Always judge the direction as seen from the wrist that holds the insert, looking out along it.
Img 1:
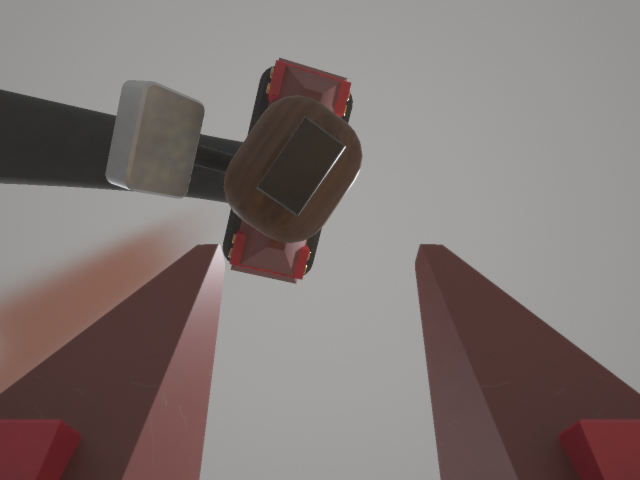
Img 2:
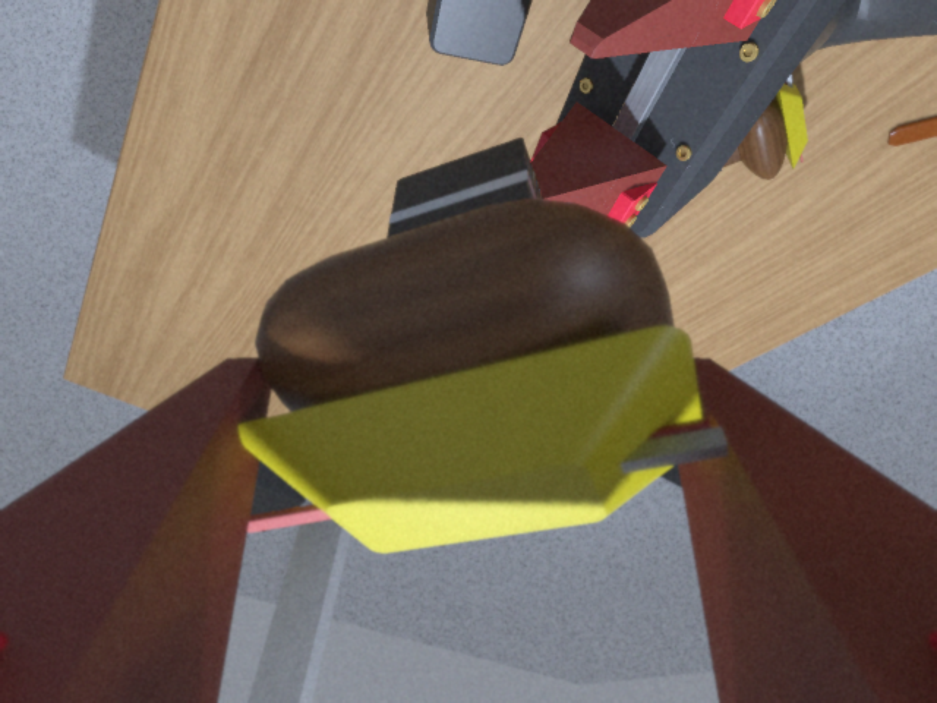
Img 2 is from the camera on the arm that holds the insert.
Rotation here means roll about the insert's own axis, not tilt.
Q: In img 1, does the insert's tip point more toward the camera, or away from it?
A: Toward
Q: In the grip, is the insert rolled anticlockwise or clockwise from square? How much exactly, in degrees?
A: 21° anticlockwise
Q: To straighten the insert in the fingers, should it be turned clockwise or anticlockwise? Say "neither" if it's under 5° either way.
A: Clockwise
